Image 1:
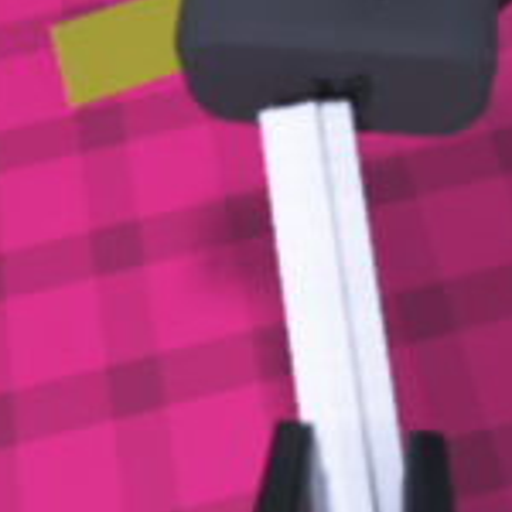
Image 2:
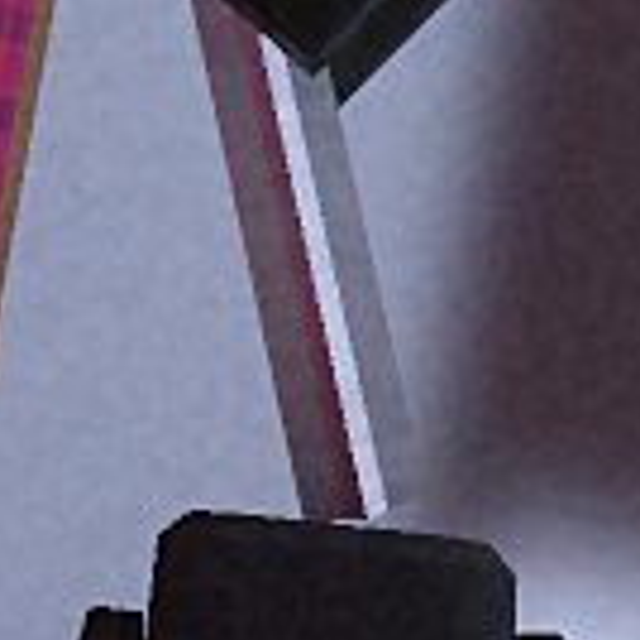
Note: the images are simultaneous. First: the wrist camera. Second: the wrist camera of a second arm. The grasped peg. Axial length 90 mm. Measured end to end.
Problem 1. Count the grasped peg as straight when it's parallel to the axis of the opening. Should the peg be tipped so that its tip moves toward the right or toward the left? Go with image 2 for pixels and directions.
Its tip should move toward the left.
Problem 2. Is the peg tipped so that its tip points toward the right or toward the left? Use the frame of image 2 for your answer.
Its tip points toward the right.
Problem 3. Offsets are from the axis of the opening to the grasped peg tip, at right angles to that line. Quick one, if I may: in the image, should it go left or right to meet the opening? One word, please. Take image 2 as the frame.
left
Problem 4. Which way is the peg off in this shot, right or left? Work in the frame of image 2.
It's off to the right.
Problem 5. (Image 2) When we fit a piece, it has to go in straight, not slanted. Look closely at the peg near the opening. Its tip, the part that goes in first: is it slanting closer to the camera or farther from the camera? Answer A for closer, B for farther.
B
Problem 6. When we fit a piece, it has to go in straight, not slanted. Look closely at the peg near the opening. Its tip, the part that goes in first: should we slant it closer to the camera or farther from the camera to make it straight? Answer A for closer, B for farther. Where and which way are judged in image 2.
A
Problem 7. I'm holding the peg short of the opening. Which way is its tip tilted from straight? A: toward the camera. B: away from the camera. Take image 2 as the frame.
B
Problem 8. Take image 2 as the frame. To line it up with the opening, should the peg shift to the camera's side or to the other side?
the camera's side
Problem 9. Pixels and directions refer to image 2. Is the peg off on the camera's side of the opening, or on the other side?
the other side
